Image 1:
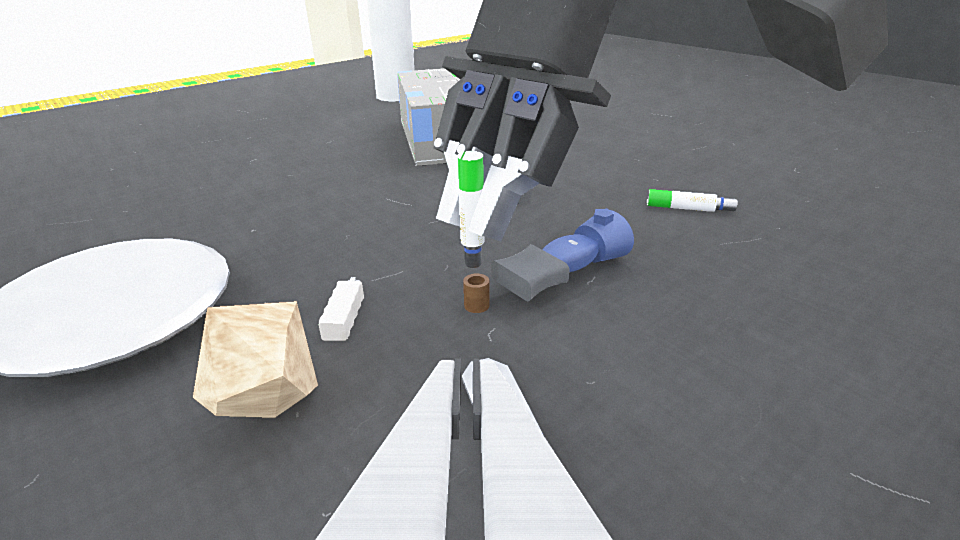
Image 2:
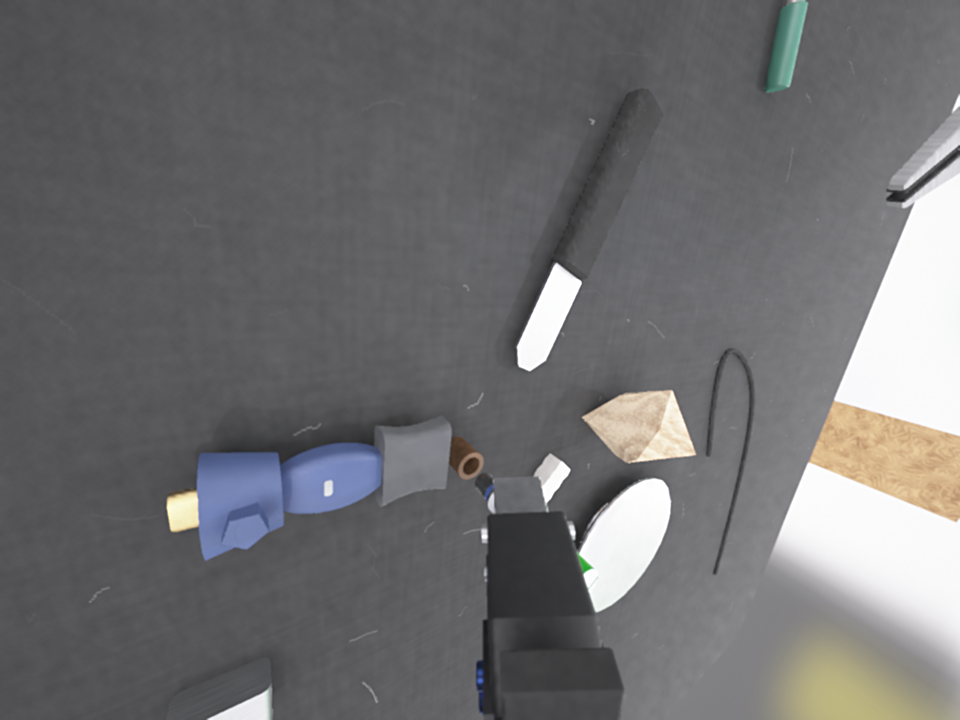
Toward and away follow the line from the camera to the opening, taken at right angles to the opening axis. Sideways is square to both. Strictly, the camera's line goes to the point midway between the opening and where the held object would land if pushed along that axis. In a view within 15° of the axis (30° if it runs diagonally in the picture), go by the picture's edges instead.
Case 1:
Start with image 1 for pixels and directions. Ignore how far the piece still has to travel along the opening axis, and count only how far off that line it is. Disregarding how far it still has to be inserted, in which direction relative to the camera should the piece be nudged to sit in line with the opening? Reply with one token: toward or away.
toward

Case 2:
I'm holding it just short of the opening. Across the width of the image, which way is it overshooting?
To the left.

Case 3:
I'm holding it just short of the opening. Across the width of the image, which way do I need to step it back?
To the right.

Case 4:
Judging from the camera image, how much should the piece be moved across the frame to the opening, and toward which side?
1.2 mm toward the right
